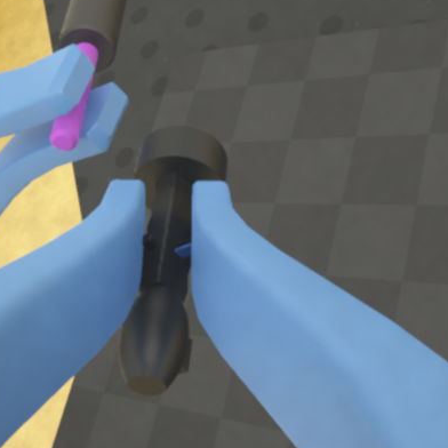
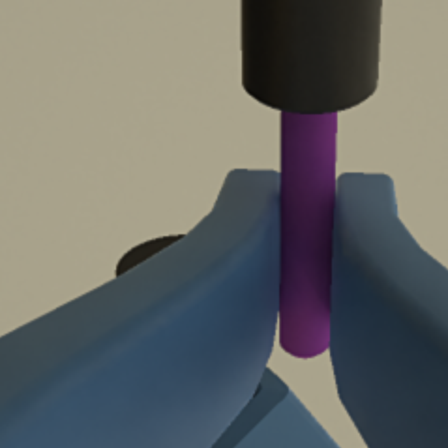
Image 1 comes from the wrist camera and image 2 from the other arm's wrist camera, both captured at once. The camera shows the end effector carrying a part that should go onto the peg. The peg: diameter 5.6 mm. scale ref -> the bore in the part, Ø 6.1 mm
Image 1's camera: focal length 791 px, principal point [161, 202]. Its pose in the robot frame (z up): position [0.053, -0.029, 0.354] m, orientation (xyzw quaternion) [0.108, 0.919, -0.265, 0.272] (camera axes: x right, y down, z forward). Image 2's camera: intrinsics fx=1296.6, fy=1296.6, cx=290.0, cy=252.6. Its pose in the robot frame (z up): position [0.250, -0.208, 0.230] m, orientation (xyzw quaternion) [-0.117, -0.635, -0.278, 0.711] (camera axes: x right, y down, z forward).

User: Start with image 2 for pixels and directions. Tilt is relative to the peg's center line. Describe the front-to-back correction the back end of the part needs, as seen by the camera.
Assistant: Leaning away from the camera
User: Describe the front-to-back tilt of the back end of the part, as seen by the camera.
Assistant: Leaning toward the camera
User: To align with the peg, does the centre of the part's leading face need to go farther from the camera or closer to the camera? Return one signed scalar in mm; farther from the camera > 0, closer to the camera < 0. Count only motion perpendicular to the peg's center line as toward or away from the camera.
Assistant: -19.9
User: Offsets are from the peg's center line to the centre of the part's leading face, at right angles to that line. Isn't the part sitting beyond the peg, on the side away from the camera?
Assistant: Yes
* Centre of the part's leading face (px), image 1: [183, 157]
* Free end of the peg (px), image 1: [63, 142]
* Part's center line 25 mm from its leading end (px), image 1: [167, 258]
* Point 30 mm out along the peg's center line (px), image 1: [34, 256]
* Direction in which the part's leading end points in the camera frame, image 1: [0.13, -0.74, 0.66]
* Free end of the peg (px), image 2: [304, 347]
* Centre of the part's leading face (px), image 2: [186, 266]
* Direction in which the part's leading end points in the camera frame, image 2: [0.02, -0.88, -0.48]
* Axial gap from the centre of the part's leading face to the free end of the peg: 2.1 mm
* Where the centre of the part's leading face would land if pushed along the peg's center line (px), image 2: [186, 251]
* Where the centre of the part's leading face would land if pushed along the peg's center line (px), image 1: [183, 150]
